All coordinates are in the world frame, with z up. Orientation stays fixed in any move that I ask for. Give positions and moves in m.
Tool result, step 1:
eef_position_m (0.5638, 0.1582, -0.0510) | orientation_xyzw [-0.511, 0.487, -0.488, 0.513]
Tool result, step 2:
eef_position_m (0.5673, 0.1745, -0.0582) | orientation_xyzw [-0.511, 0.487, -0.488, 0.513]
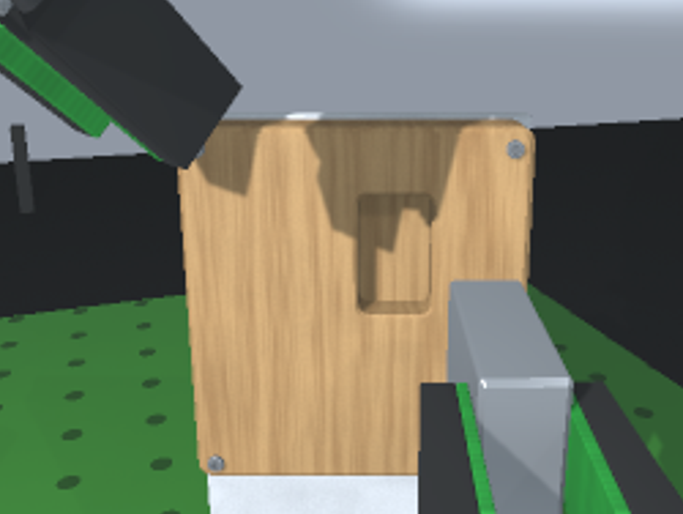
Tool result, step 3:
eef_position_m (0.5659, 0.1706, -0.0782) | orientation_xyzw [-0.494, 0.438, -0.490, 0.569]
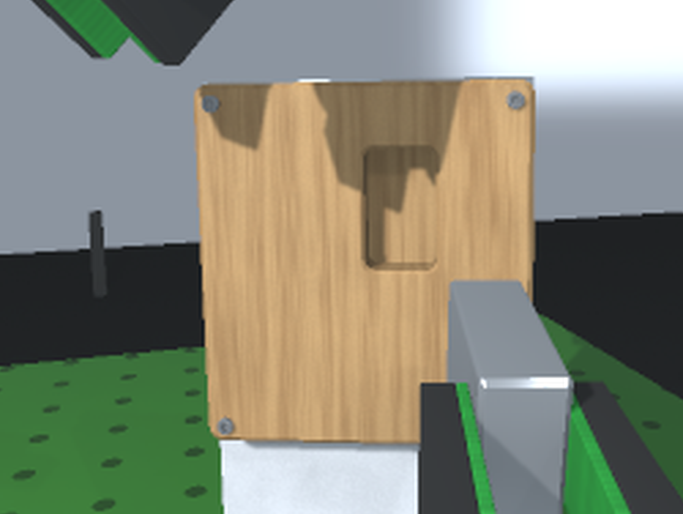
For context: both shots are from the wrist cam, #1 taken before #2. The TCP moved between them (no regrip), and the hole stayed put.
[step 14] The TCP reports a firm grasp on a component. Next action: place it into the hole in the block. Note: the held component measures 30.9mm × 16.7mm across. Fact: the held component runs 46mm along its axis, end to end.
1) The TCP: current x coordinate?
0.5659
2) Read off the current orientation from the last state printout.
[-0.494, 0.438, -0.490, 0.569]
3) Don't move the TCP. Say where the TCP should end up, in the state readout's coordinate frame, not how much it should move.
(0.5659, 0.1706, -0.0782)
